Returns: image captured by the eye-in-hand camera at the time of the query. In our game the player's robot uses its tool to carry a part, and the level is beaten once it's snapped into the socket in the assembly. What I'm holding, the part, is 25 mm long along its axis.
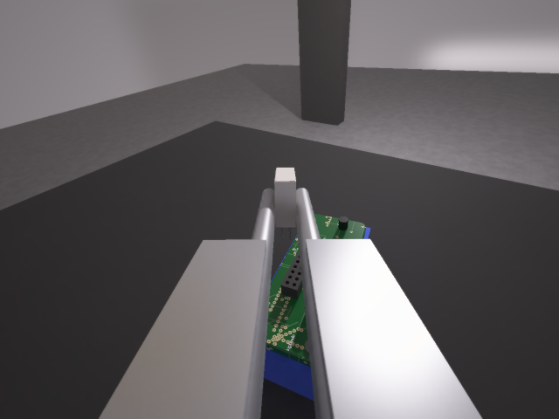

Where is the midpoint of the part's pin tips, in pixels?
(285,229)
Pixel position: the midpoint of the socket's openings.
(297,269)
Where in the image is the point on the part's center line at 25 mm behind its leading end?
(285,174)
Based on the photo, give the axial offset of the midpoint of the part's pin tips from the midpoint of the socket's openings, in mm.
26.6 mm
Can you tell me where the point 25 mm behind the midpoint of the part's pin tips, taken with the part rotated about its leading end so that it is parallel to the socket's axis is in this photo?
(280,180)
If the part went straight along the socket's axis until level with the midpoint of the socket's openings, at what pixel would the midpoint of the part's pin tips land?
(289,269)
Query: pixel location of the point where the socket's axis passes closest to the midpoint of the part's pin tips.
(294,229)
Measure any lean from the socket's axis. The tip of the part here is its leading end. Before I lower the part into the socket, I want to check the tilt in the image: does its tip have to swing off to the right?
Yes
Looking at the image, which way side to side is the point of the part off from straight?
Left
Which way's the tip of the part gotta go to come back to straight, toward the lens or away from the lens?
Away
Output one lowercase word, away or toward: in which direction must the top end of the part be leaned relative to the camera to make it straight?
toward
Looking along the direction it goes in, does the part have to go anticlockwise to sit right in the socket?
No
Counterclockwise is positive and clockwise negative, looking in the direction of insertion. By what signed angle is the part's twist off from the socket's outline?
+24°
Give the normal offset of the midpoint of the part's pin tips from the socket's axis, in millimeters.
3.9 mm
